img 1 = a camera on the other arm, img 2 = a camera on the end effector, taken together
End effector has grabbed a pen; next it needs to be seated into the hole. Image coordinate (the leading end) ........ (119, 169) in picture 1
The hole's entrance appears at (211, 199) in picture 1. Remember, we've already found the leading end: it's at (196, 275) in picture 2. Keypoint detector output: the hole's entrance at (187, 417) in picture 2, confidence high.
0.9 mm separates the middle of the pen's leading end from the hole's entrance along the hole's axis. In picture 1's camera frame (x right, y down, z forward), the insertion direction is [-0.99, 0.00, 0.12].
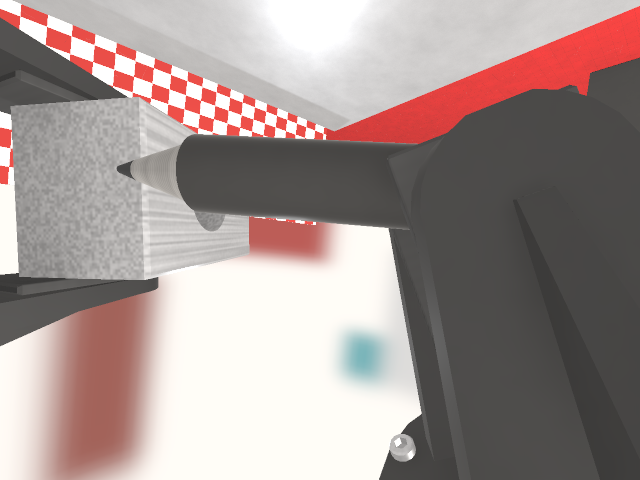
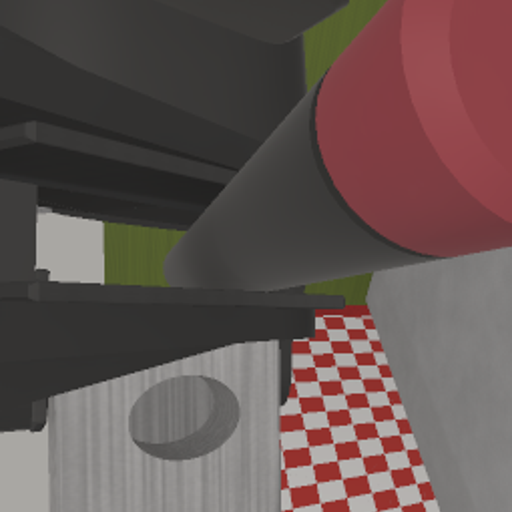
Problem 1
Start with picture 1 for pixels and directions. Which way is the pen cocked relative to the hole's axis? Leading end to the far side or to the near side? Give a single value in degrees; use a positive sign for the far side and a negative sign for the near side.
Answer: +1

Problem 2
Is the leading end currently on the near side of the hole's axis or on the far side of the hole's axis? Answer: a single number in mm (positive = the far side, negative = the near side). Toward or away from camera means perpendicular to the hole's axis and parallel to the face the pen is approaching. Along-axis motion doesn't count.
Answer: -25

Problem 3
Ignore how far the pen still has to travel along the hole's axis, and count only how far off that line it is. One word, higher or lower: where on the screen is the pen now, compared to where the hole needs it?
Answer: higher

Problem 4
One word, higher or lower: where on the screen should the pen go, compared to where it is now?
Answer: lower

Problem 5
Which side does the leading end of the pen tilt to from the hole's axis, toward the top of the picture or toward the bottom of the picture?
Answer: up
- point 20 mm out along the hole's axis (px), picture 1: (290, 198)
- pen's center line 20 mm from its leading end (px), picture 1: (251, 177)
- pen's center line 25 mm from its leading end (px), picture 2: (216, 265)
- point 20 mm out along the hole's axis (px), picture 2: (215, 432)
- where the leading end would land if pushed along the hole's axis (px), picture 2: (195, 275)
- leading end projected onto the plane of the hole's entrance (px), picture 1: (114, 169)
